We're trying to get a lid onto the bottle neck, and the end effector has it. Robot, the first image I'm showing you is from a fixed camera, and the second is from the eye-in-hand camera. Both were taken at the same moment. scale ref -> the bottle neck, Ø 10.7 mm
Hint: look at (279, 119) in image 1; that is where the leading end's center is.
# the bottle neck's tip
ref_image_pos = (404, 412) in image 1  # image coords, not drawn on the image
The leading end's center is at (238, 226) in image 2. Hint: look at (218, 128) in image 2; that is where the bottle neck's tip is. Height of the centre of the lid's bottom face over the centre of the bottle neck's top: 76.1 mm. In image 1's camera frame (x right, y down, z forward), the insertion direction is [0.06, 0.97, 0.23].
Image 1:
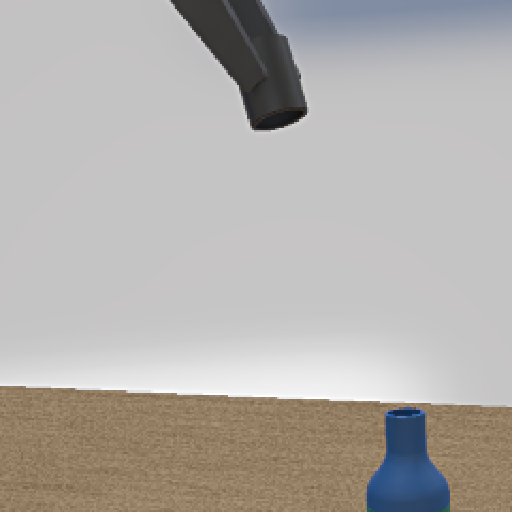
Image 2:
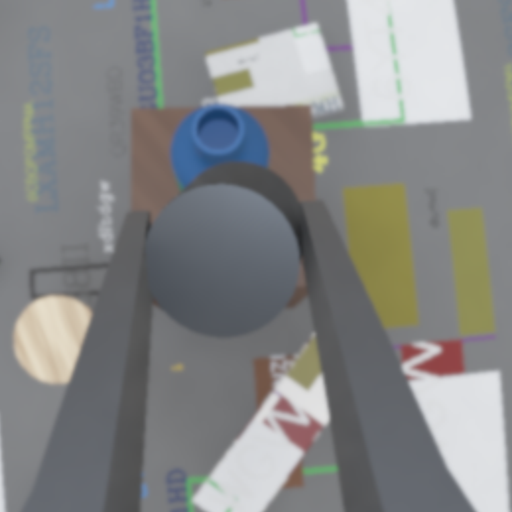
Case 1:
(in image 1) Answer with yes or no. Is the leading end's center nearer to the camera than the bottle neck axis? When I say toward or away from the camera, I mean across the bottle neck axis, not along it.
No

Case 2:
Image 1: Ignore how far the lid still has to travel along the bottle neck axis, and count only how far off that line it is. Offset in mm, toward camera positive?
-11 mm

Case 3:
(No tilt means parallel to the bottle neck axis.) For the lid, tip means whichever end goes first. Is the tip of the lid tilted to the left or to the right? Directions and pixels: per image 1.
The tip is tilted to the right.

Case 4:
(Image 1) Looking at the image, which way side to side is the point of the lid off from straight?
Right

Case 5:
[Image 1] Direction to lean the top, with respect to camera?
Toward the camera.
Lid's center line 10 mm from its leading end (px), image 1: (268, 82)
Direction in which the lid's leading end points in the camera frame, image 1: [0.28, 0.96, -0.02]
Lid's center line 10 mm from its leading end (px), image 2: (230, 243)
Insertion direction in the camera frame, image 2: [0.06, 0.15, 0.99]
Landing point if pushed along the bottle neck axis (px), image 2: (237, 280)
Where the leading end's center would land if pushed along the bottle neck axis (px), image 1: (296, 408)
